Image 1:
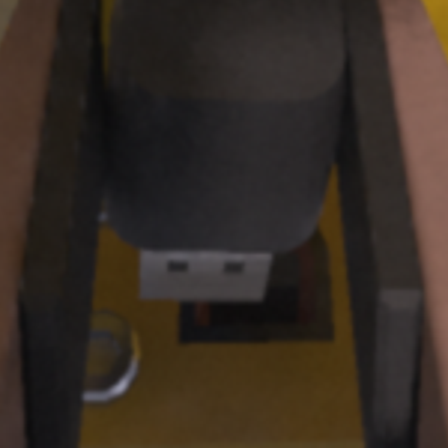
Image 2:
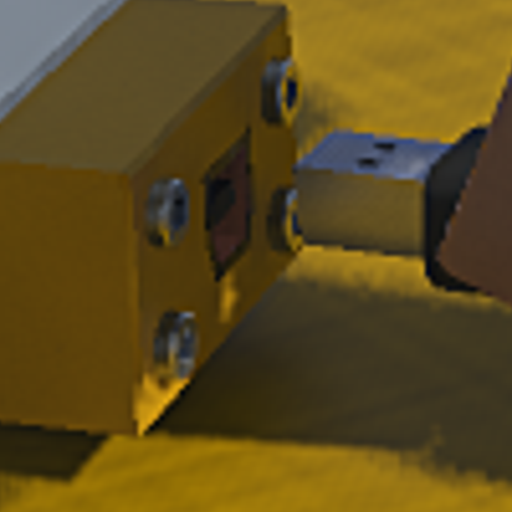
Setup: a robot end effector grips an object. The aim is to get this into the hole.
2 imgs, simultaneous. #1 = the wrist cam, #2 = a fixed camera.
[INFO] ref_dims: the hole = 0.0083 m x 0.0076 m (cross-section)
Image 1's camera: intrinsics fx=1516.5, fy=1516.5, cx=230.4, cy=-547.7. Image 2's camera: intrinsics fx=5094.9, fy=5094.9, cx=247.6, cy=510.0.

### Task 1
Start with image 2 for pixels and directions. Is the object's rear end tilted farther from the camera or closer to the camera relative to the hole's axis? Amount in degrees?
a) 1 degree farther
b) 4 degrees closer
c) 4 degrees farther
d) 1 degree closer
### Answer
b
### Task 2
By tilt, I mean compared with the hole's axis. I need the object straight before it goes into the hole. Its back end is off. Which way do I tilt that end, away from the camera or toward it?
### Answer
Away from the camera.
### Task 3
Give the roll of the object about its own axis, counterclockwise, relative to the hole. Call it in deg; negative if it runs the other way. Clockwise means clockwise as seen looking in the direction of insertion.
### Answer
0
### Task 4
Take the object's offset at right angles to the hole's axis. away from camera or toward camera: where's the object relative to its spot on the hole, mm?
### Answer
away from camera, 3.1 mm
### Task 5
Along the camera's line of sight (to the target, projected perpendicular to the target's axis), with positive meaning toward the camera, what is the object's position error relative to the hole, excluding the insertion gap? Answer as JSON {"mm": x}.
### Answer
{"mm": -3.1}
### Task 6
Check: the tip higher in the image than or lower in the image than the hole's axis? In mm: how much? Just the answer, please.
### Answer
Higher, 2.2 mm
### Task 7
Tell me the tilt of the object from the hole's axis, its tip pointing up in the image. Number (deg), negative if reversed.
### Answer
1
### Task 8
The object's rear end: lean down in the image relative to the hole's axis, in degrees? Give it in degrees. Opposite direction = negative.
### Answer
1
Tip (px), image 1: [200, 242]
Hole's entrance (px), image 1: [254, 265]
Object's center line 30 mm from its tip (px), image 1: [231, 17]
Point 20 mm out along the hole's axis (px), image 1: [258, 135]
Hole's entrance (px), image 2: [229, 208]
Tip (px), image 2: [313, 189]
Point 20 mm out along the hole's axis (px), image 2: [467, 231]
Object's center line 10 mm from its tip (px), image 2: [428, 203]
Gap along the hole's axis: 5.8 mm
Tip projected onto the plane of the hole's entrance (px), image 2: [245, 182]
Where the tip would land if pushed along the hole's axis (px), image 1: [201, 276]
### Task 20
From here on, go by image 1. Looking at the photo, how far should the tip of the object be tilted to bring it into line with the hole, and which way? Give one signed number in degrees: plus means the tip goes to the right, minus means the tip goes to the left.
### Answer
4°
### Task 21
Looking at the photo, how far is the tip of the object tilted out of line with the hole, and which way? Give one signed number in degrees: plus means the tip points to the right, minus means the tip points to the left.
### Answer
-4°
